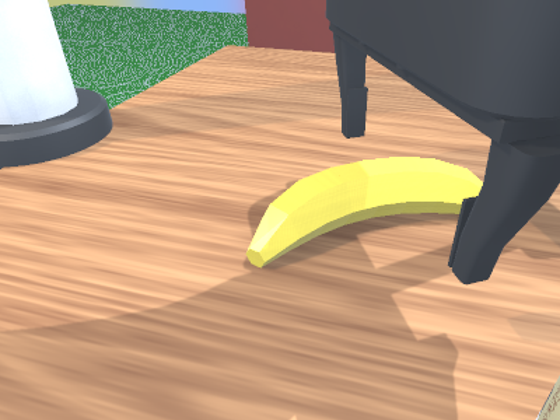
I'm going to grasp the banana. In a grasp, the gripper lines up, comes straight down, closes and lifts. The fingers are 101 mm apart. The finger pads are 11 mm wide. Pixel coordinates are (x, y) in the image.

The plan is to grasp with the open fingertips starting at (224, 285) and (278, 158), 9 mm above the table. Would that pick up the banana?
No
